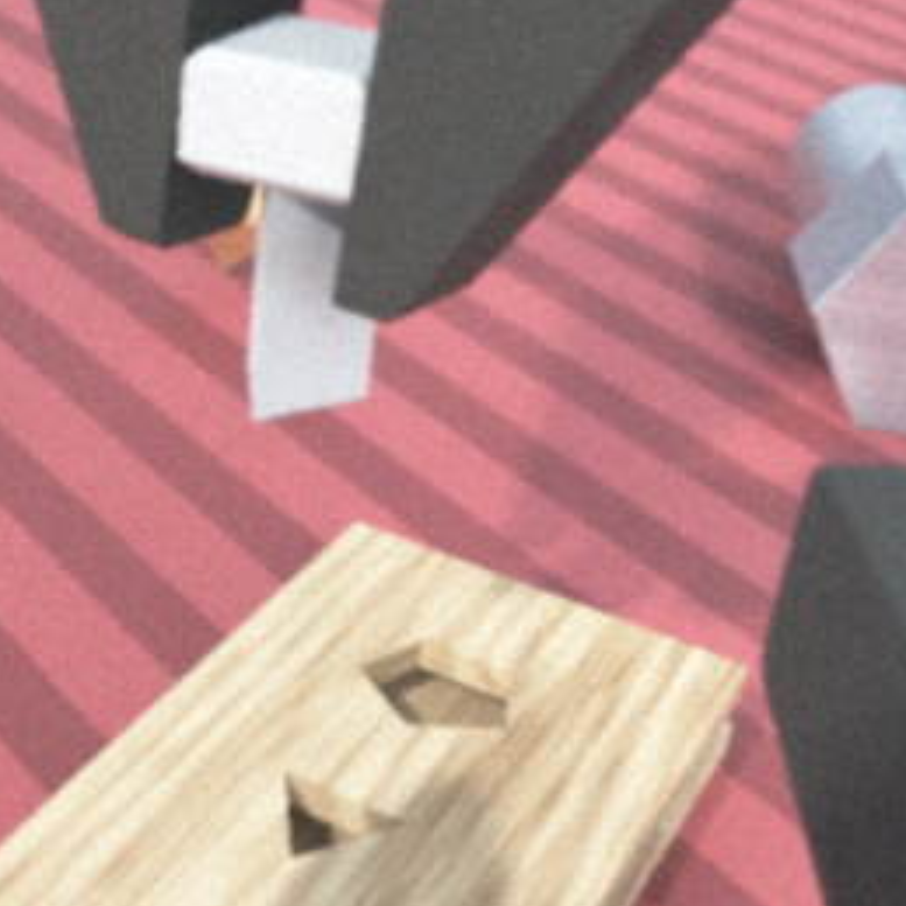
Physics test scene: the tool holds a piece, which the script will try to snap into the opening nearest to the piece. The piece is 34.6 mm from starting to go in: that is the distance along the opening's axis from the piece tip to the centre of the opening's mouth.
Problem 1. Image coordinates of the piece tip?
(288, 400)
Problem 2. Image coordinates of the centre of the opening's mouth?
(327, 816)
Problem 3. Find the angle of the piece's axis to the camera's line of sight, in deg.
65
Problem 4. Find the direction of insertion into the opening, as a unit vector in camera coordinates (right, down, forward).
[-0.09, 0.90, 0.43]
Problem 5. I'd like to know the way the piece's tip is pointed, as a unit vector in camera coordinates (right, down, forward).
[-0.04, 0.91, 0.40]
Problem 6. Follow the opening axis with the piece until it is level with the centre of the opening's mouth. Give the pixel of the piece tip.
(235, 787)
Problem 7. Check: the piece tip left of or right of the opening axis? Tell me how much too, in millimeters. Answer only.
7.5 mm left
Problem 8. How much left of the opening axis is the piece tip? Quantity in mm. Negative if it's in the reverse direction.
7.5
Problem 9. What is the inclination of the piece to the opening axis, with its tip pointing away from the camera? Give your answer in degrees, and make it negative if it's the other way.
-1
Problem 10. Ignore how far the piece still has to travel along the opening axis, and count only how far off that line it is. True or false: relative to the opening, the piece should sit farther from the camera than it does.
False
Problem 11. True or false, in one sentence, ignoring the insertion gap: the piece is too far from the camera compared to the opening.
True, it is too far from the camera.
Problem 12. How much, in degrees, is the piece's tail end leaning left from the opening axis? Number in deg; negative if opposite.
3
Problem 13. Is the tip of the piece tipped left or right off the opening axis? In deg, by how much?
3 degrees right
